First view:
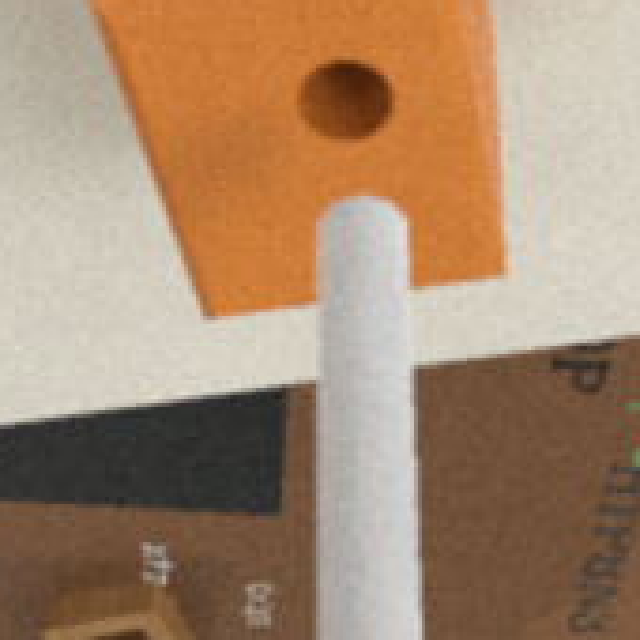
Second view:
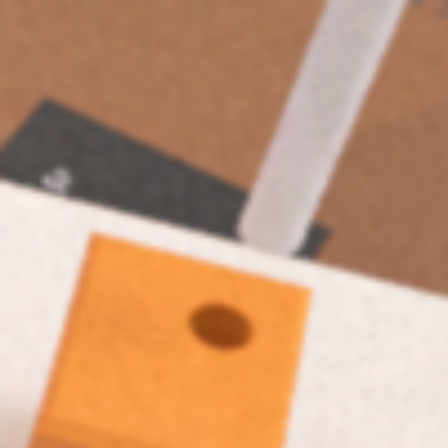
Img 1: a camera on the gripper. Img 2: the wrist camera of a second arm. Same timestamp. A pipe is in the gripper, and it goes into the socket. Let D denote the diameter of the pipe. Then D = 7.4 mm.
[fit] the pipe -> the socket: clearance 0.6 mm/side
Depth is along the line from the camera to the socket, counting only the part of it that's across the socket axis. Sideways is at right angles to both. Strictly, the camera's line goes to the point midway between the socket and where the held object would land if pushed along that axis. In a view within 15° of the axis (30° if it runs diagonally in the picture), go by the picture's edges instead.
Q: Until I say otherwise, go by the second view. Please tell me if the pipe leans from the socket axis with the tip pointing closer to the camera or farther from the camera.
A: farther
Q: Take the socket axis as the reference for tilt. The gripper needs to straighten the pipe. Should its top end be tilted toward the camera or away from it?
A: away
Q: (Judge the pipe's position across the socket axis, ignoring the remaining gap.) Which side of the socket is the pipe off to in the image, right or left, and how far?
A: Right, 2 mm
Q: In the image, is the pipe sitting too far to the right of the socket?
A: Yes
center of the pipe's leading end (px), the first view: (362, 230)
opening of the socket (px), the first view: (345, 101)
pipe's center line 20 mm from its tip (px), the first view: (365, 414)
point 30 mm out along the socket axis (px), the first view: (342, 345)
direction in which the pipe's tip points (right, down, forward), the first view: [-0.02, -0.85, 0.53]
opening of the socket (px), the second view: (220, 326)
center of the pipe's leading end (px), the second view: (269, 234)
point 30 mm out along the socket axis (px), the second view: (289, 147)
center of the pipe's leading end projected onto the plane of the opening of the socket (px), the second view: (232, 330)
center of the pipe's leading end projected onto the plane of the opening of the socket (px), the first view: (362, 99)
